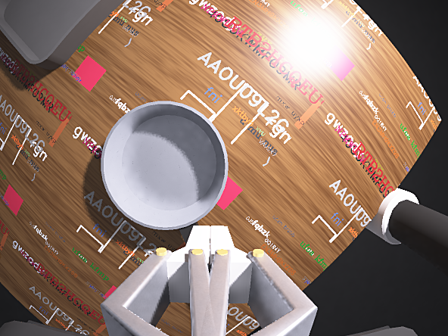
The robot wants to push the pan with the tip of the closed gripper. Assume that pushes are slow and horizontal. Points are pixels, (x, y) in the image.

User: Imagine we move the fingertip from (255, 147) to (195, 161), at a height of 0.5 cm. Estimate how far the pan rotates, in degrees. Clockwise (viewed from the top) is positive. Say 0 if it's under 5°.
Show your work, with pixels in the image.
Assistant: In the image, it goes mostly left.
The center of mass is at (168, 170).
The push's line passes through the center of mass.
Pushing left, through the center of mass, slides it with almost no turn.
Answer: 0
